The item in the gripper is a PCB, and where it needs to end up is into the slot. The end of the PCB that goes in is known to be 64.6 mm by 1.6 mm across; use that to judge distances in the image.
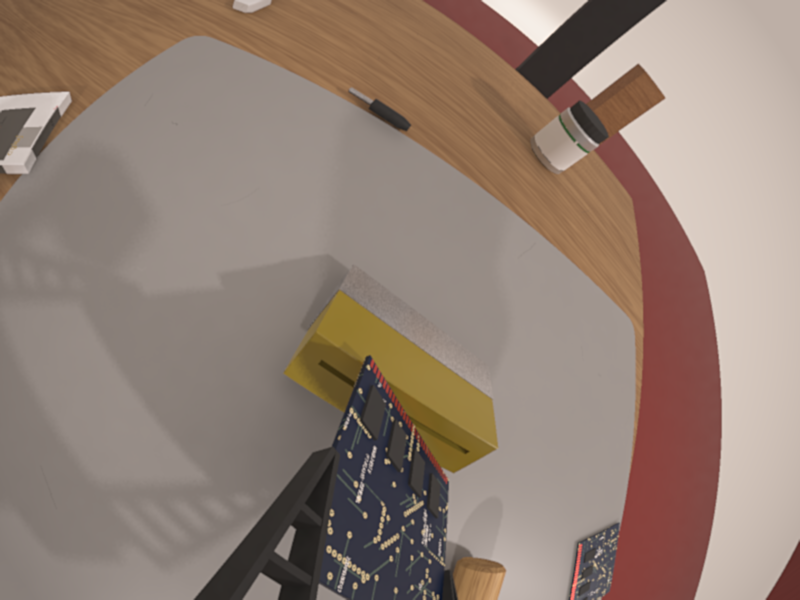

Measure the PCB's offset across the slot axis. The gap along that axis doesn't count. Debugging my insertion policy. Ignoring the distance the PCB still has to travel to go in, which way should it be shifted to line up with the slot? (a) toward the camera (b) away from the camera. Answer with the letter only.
a
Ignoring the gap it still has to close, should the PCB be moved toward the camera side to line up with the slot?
Yes
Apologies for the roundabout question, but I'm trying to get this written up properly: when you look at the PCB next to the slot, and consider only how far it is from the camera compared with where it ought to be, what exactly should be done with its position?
Move it closer to the camera
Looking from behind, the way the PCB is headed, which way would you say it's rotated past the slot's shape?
Clockwise.
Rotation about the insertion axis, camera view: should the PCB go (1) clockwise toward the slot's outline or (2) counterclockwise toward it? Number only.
2
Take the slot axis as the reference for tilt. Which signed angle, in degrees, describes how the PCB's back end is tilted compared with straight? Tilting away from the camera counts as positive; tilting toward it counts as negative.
-4°
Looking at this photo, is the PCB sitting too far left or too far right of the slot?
It's sitting too far right.
